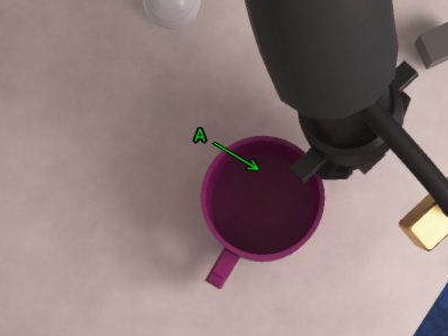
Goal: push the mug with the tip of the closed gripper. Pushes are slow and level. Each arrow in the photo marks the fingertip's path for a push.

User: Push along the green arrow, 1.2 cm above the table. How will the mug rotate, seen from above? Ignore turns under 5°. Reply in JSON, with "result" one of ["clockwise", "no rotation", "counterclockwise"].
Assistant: {"result": "clockwise"}
